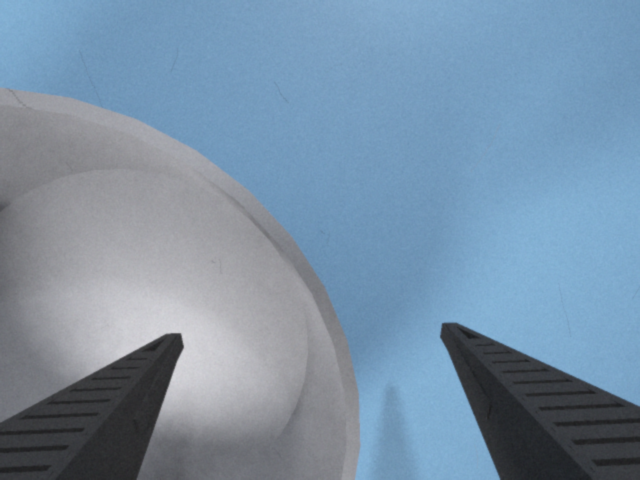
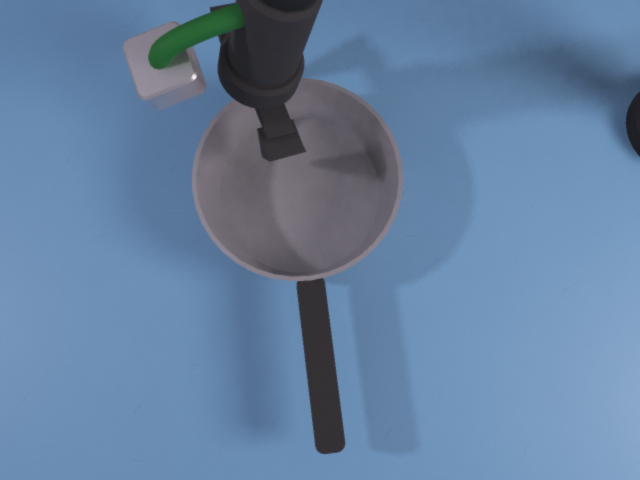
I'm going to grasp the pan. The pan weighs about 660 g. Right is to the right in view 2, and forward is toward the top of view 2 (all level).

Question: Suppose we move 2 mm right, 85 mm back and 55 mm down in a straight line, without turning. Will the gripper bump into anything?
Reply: Yes
